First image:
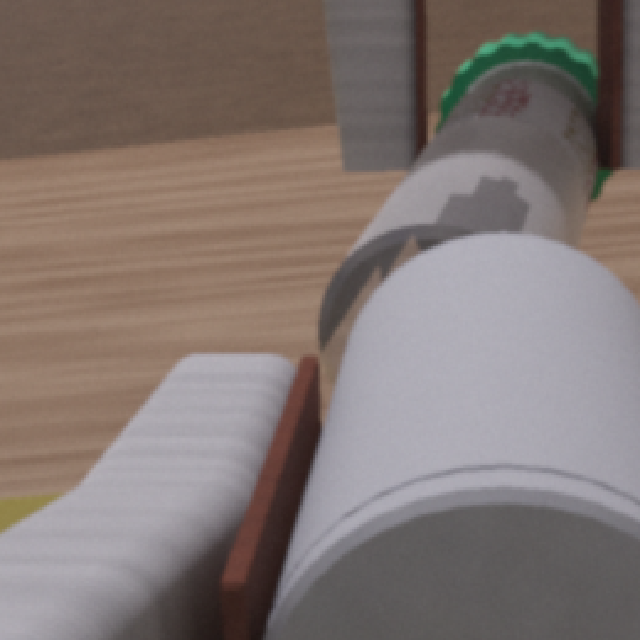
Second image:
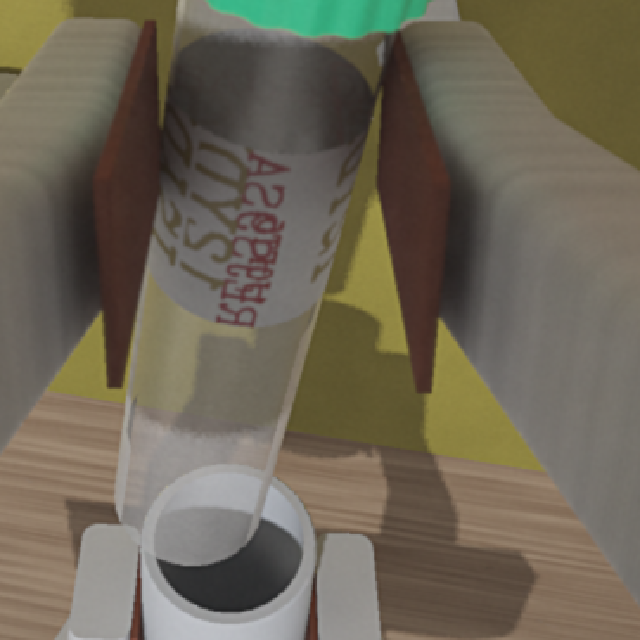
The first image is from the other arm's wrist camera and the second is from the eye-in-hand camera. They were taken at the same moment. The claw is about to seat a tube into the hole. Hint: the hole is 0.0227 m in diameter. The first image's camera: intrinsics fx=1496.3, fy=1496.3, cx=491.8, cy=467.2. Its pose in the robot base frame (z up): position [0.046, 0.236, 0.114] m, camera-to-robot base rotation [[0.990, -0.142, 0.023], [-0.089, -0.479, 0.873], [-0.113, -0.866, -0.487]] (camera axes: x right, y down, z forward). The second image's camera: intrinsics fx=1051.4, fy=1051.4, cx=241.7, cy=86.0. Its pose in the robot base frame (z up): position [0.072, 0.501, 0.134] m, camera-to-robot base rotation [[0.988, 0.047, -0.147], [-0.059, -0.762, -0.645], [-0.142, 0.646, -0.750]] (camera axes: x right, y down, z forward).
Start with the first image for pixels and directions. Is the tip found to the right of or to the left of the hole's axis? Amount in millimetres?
Left, 6.2 mm
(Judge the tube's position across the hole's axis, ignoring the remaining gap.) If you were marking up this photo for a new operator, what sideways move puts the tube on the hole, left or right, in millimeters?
Right, 6.2 mm
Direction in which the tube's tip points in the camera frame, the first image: [-0.11, 0.41, -0.91]
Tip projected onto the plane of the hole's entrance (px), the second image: (188, 538)
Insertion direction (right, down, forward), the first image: [-0.01, 0.41, -0.91]
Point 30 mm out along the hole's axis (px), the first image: (502, 282)
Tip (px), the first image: (433, 344)
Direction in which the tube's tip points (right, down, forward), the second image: [-0.15, 0.80, 0.58]
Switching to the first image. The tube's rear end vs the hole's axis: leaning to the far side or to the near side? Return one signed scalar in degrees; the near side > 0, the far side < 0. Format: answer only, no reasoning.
1
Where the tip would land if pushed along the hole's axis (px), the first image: (428, 386)
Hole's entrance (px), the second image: (228, 539)
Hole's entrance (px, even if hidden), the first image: (502, 388)
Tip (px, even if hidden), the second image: (188, 498)
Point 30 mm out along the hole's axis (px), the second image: (235, 413)
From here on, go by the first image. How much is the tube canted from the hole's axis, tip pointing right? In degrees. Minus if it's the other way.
-6
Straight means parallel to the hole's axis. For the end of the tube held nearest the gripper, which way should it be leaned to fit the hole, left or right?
left
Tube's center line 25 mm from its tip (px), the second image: (210, 388)
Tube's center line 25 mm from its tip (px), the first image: (469, 265)
